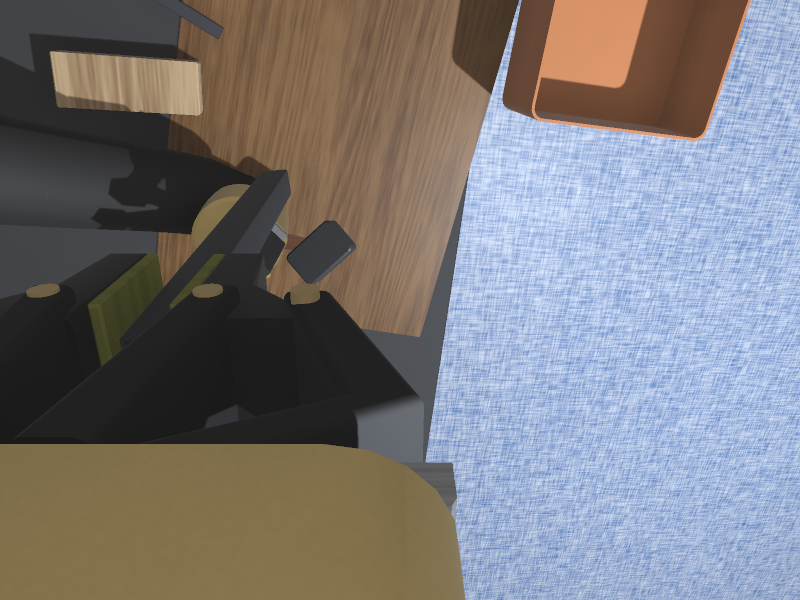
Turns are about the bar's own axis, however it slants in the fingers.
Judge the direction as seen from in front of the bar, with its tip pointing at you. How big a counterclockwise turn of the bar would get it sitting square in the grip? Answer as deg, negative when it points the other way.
5
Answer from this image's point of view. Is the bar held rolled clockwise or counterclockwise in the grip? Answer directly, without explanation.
Counterclockwise
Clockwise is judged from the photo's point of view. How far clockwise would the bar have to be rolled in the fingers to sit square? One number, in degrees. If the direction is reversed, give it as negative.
5
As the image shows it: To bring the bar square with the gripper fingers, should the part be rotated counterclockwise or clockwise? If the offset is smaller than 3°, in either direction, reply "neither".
Clockwise
